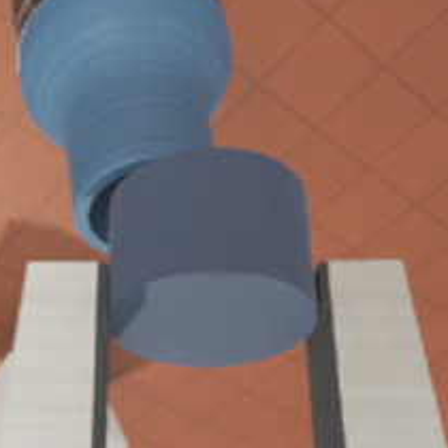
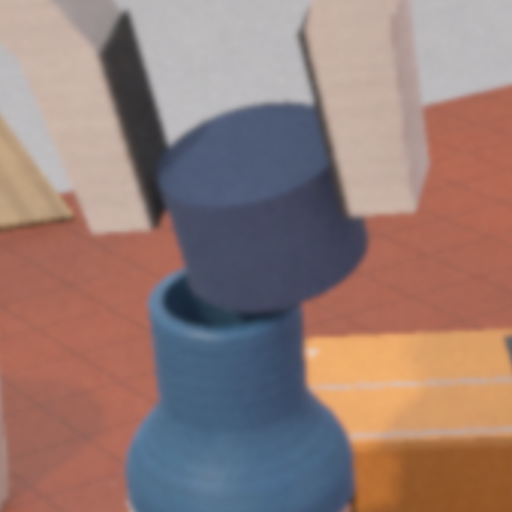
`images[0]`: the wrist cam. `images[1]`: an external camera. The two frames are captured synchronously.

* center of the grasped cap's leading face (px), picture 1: [206, 207]
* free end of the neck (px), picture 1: [150, 211]
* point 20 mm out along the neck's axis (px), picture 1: [176, 354]
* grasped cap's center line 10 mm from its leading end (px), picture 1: [209, 285]
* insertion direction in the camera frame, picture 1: [-0.08, -0.85, 0.52]
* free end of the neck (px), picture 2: [224, 294]
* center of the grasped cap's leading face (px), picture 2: [278, 258]
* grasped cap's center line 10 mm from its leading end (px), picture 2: [259, 187]
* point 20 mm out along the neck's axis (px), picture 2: [211, 142]
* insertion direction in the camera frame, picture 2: [0.08, 0.86, 0.51]
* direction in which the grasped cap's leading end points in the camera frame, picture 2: [0.25, 0.80, 0.55]
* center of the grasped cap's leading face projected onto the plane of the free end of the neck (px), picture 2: [280, 283]
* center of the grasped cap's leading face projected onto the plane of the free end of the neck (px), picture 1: [201, 185]

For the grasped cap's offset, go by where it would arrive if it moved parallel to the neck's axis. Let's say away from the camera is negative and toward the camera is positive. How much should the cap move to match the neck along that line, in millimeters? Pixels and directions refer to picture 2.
+2 mm

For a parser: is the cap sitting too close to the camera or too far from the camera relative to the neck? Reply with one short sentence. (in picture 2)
It is too far from the camera.

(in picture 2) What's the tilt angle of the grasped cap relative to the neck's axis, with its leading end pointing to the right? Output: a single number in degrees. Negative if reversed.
9.4

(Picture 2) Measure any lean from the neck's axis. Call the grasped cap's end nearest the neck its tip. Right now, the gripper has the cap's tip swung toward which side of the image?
Right

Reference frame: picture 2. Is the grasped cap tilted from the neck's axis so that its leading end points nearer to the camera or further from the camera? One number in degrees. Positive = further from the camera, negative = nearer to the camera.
3.5

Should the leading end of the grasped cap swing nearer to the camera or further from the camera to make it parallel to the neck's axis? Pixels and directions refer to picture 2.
nearer

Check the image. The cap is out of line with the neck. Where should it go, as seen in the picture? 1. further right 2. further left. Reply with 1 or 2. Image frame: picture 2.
2

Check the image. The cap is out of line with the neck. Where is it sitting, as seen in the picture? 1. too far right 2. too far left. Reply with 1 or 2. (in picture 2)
1

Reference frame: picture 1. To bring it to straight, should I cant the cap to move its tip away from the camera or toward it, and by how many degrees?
Tip away from the camera, 4.6°
